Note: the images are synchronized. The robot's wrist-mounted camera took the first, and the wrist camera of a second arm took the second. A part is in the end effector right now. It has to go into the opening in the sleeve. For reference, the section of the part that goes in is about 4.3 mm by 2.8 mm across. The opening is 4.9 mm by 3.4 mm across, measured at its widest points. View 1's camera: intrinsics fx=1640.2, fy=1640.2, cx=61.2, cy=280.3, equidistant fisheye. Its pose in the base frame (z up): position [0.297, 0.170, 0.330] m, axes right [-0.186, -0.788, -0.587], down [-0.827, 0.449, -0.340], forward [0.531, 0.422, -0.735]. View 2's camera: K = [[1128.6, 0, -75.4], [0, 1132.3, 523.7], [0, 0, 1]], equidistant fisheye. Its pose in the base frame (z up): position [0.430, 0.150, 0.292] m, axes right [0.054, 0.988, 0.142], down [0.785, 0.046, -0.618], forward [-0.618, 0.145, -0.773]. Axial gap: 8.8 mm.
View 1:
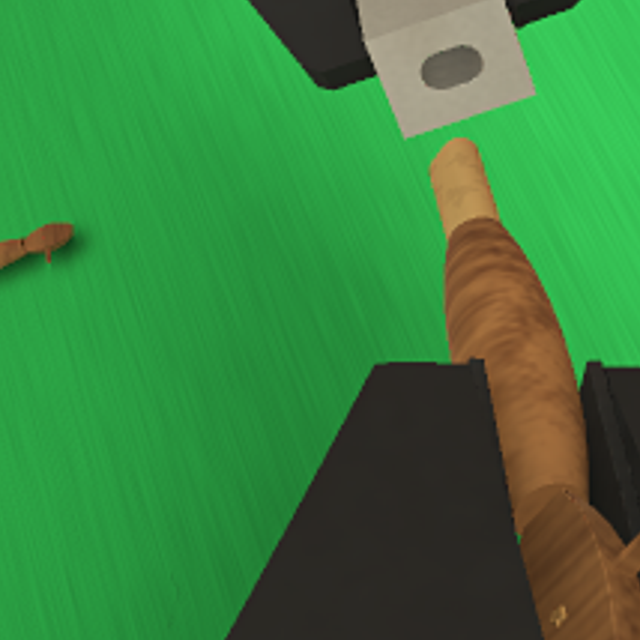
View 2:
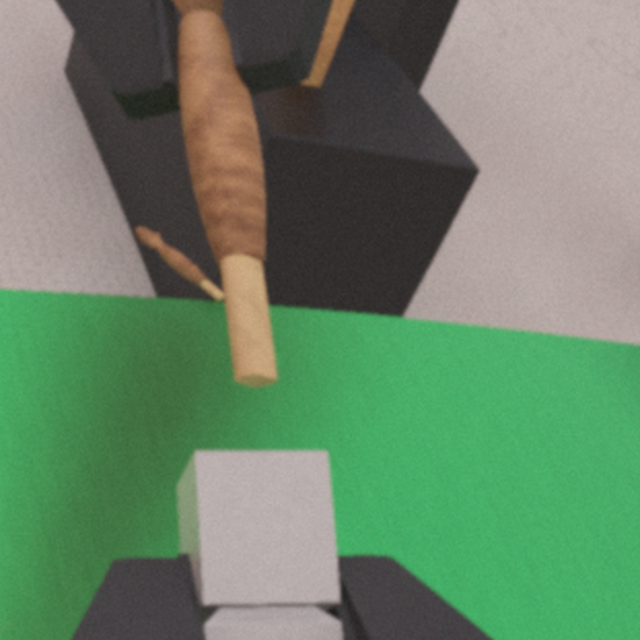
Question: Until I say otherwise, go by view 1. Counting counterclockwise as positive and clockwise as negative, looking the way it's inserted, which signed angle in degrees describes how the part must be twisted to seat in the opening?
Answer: -37°
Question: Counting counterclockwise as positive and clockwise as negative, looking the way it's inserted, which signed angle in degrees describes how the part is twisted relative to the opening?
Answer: 37°
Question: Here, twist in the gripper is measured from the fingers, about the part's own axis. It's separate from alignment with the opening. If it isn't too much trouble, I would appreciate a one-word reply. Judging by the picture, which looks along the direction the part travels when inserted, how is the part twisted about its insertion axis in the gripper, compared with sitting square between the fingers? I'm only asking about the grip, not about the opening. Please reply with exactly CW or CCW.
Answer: CW
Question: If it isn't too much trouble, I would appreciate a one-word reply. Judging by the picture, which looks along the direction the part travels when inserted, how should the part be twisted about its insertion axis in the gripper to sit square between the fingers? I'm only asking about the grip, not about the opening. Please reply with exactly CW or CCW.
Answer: CCW
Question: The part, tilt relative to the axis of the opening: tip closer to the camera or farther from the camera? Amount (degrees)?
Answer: farther, 4°
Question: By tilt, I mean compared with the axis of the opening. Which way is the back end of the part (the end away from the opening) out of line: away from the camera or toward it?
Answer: Toward it
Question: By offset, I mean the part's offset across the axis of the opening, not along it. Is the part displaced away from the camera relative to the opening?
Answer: Yes
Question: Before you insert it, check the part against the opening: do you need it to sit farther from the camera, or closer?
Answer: Closer
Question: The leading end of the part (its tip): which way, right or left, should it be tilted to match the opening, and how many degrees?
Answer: Right, 2°
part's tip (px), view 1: (453, 160)
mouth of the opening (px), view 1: (452, 68)
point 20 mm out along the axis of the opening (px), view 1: (490, 222)
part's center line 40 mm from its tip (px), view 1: (555, 533)
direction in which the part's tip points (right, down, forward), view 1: [0.06, -0.56, 0.83]
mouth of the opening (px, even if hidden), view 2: (249, 468)
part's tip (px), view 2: (256, 380)
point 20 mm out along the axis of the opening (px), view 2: (229, 257)
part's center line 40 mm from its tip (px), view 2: (198, 10)
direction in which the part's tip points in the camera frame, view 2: [0.04, 0.98, -0.19]
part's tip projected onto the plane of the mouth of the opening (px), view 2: (264, 476)
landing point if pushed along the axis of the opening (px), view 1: (438, 97)
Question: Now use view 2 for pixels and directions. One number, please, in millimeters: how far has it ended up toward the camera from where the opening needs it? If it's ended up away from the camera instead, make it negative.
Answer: -2 mm
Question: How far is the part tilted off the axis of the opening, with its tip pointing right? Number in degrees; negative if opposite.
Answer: 1
